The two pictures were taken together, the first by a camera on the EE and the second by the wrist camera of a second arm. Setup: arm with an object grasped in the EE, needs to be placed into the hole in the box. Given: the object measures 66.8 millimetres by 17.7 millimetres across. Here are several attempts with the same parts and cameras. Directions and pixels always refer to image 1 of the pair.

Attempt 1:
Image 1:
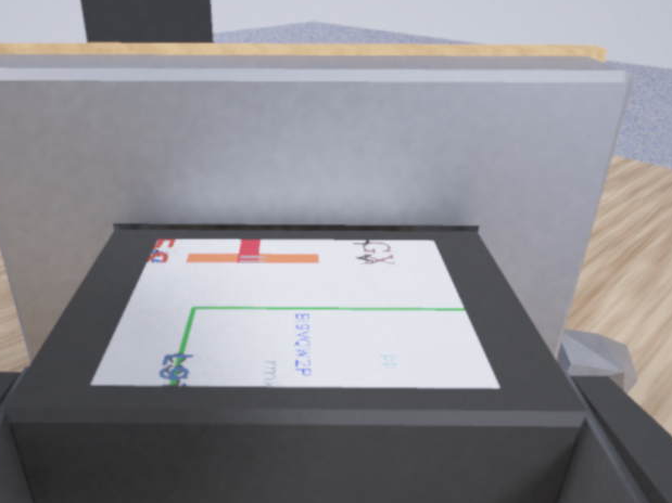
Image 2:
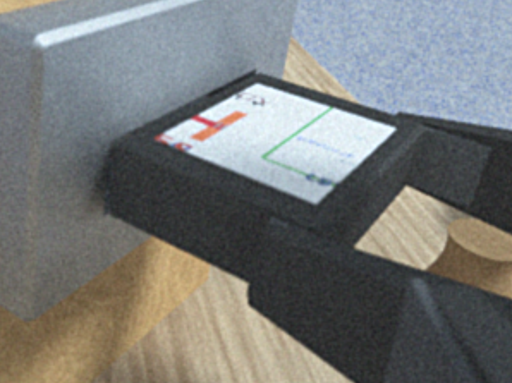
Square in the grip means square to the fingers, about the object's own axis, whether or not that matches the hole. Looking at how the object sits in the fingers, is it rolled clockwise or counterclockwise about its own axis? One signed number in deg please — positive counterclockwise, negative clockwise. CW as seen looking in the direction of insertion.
0
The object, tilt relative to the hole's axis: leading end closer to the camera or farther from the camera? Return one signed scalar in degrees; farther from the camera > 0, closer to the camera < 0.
0
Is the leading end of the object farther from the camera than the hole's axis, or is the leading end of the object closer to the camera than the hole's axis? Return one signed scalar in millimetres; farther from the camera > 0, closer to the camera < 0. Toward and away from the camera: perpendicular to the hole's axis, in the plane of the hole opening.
0.0
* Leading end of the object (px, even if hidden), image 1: (295,268)
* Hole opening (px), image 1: (295,268)
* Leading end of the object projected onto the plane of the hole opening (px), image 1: (295,268)

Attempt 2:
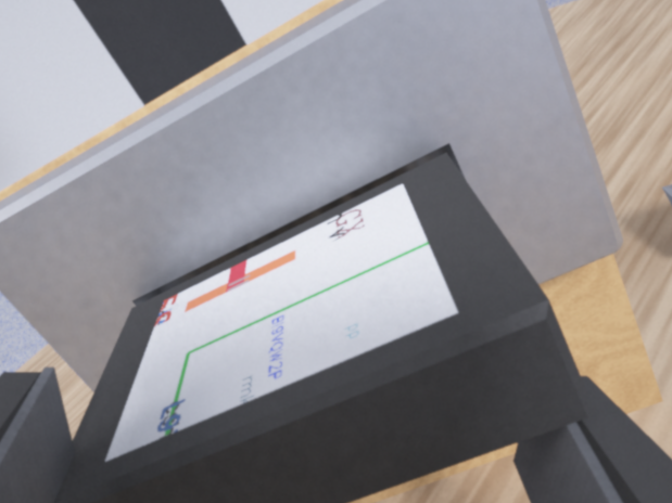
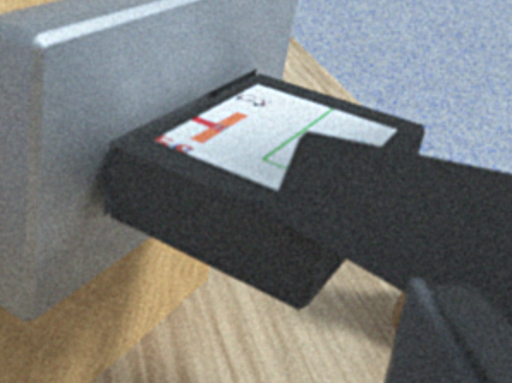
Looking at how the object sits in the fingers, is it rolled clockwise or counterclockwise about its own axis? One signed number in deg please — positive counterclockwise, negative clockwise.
29
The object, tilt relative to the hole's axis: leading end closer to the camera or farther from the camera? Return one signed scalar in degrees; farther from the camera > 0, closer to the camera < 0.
0
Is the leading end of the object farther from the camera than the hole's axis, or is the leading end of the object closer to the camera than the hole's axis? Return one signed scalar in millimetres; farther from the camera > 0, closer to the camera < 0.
0.3
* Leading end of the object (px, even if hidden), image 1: (300,268)
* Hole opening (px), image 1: (302,266)
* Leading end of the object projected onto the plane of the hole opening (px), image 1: (300,267)

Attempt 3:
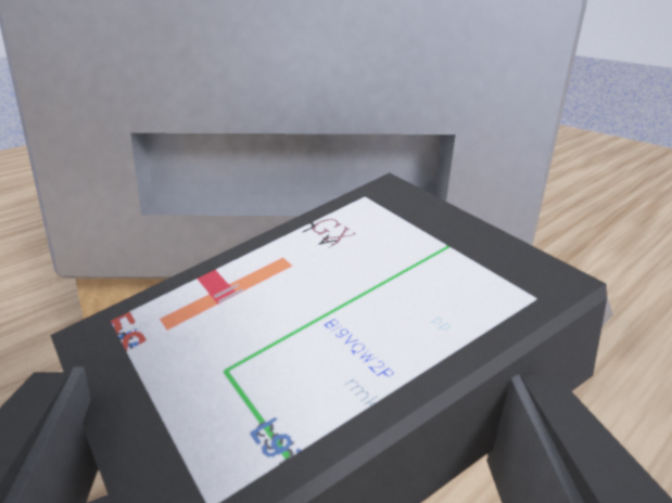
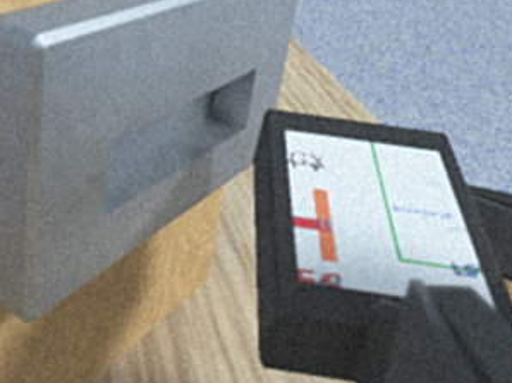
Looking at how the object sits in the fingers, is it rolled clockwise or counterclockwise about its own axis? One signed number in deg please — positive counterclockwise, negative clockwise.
12
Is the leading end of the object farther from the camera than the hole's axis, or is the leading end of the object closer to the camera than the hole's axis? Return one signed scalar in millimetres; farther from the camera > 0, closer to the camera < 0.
10.9
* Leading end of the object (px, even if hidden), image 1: (246,280)
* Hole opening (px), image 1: (292,176)
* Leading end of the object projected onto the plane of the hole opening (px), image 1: (255,218)
